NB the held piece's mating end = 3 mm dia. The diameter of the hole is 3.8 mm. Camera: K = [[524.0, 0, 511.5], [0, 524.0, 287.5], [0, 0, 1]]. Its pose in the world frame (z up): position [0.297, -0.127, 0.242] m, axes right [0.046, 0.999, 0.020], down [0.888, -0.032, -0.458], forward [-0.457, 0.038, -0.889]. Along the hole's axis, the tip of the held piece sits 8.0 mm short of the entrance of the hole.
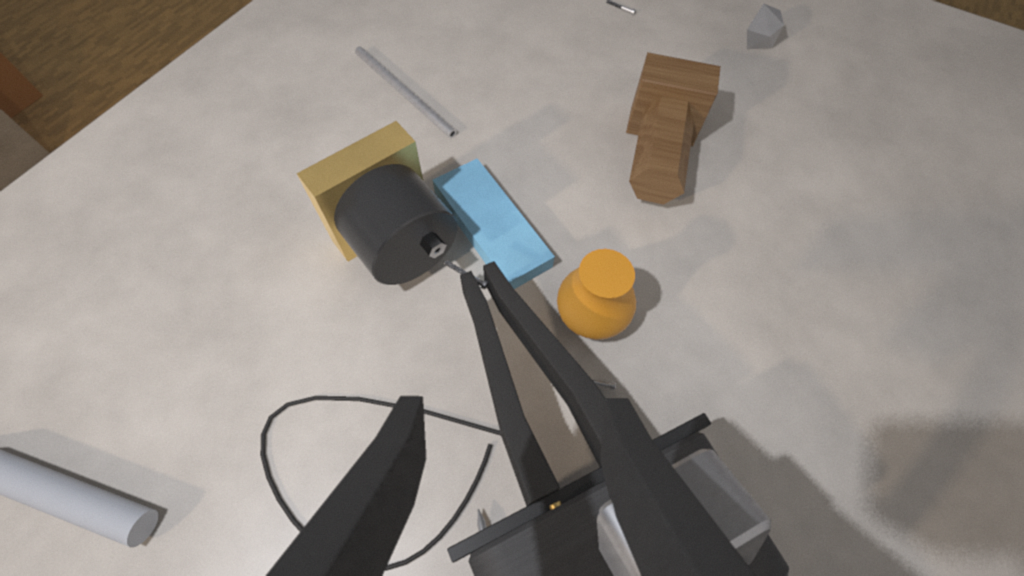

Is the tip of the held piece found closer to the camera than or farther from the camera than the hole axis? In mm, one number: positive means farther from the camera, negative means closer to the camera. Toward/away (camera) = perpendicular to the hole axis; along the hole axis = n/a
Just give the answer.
0.7
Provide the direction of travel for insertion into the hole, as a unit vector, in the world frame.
[-0.81, -0.58, 0.00]
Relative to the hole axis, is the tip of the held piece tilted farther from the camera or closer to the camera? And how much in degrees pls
closer, 5°
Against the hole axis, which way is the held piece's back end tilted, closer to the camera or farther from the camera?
farther
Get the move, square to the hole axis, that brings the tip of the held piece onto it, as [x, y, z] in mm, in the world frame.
[-0.4, 0.5, 0.9]
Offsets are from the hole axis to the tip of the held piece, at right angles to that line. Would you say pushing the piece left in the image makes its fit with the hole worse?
Yes
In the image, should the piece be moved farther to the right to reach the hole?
Yes
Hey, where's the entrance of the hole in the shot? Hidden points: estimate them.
(438, 250)
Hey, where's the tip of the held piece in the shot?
(445, 262)
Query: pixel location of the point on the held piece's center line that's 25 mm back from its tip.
(485, 285)
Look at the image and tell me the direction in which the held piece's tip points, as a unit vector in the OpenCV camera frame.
[-0.84, -0.49, 0.24]
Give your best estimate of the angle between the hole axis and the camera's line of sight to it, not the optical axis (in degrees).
61°
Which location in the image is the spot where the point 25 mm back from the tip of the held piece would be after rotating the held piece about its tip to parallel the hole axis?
(474, 295)
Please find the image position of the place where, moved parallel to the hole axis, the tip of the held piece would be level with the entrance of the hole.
(437, 252)
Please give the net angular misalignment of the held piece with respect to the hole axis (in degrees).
19°
